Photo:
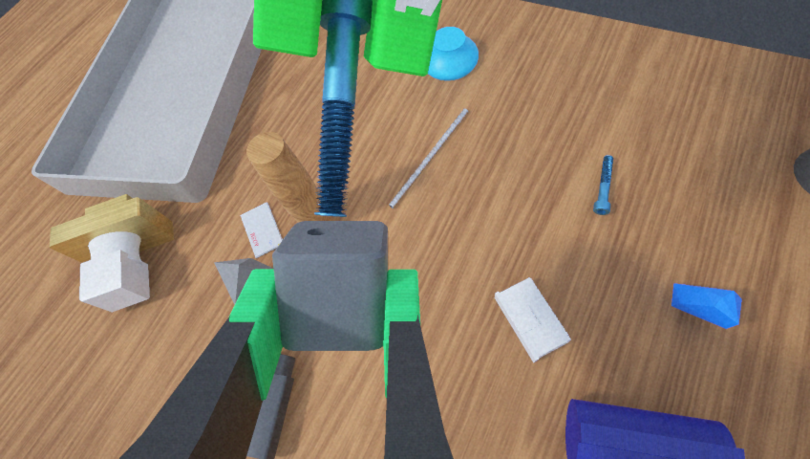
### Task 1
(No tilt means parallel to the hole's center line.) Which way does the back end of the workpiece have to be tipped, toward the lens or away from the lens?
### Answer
Toward the lens
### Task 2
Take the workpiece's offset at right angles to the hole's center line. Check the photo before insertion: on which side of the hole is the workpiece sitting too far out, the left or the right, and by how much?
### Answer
The right, 3 mm
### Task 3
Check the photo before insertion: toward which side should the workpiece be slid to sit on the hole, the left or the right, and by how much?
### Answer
The left, 3 mm
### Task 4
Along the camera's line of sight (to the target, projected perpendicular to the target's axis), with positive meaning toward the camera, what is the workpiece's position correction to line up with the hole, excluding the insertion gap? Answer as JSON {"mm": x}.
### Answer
{"mm": -47}
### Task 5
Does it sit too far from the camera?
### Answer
No.
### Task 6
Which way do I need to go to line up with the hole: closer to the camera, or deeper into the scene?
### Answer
Deeper into the scene.
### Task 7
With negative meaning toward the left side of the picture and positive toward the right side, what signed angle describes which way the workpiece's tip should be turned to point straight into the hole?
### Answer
+7.6°
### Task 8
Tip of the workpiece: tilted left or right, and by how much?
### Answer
Left by 7.6°
